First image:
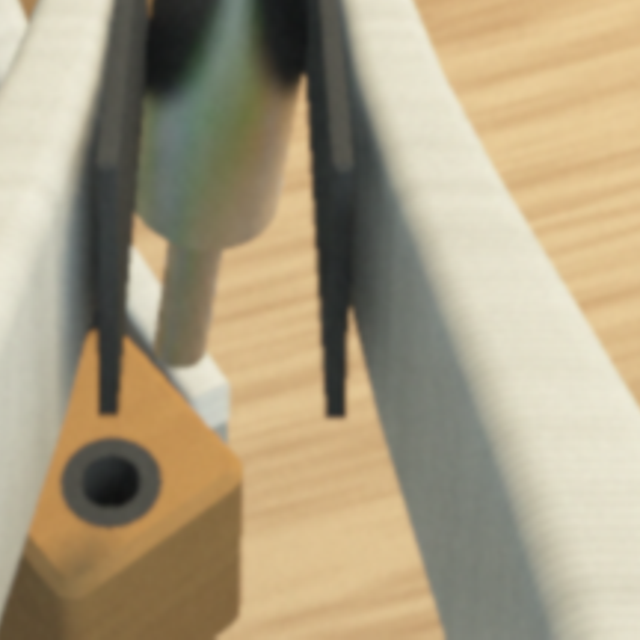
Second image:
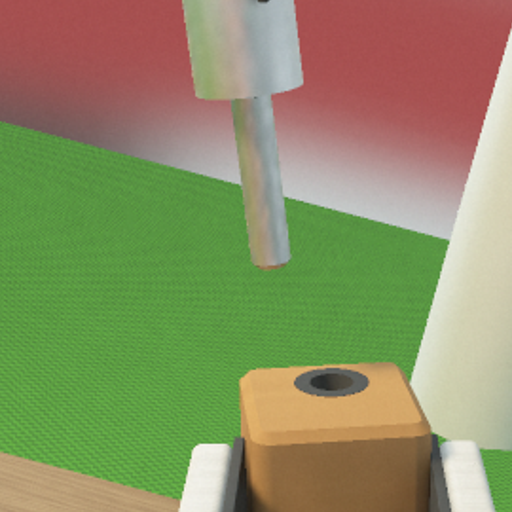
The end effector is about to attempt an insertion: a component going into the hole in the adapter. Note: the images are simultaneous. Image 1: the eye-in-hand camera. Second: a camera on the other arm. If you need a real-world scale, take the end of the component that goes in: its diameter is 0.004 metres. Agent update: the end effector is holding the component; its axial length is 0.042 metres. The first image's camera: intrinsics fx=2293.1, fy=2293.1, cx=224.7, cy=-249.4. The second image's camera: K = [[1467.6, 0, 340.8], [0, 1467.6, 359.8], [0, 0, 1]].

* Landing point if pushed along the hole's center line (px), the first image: [179, 449]
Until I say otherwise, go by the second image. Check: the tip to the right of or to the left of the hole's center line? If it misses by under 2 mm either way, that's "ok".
Left
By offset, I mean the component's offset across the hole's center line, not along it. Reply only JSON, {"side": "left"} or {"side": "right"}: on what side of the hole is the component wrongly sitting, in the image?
{"side": "left"}
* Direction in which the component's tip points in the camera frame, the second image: [0.11, 0.93, 0.34]
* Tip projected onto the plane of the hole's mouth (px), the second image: [274, 381]
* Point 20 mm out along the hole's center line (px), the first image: [104, 324]
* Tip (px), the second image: [272, 265]
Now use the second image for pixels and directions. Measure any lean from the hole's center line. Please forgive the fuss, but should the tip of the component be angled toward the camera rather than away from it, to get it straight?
No
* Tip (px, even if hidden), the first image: [178, 351]
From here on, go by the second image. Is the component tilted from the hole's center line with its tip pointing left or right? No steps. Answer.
Right
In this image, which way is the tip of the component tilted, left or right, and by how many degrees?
Right, 6 degrees
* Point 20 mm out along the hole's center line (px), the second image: [330, 196]
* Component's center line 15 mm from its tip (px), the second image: [253, 119]
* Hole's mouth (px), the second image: [331, 382]
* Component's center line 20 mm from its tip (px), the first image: [206, 171]
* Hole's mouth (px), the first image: [111, 482]
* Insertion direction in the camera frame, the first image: [-0.01, 0.77, 0.64]
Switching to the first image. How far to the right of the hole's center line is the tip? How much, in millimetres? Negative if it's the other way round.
5.4
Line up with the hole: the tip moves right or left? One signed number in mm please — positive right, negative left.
-5.4
